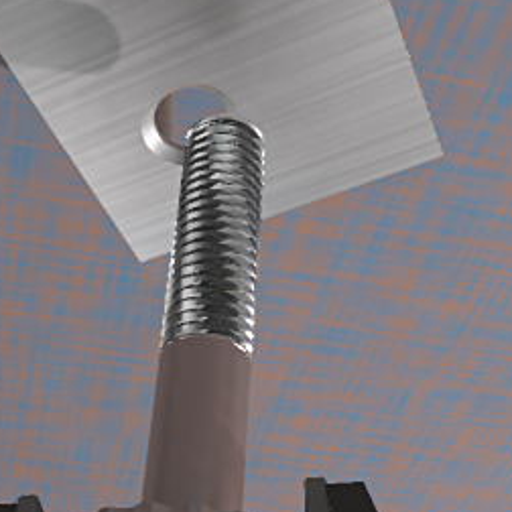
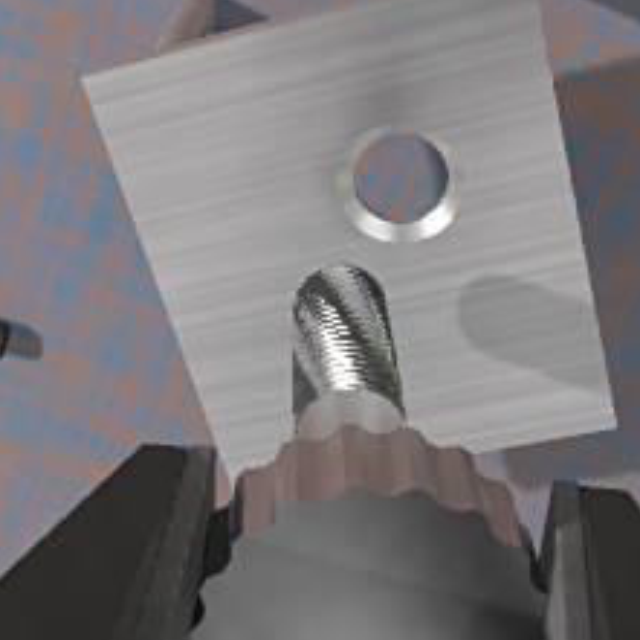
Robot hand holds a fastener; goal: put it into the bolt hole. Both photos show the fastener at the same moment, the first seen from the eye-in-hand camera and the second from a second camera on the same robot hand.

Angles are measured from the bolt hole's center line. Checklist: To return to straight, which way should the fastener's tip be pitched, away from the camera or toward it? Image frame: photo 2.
The tip should be pitched 8° toward the camera.
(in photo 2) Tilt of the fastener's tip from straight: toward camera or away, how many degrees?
Away, 8°
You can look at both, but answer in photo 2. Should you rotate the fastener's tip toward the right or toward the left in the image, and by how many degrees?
Toward the right, 6°
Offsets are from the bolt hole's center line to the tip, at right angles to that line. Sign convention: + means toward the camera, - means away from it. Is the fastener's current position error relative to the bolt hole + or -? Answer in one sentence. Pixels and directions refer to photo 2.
The error is -.
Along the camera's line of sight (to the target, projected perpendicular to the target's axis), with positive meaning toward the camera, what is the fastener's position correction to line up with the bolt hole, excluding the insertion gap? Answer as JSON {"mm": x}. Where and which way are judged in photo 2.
{"mm": 7.8}
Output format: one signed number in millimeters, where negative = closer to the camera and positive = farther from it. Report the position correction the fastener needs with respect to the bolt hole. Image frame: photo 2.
-7.8
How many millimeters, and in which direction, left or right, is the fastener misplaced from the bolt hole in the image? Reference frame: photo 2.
4.6 mm, left
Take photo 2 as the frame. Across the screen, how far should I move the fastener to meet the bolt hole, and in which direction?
4.6 mm to the right
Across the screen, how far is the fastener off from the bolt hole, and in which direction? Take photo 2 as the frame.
4.6 mm to the left
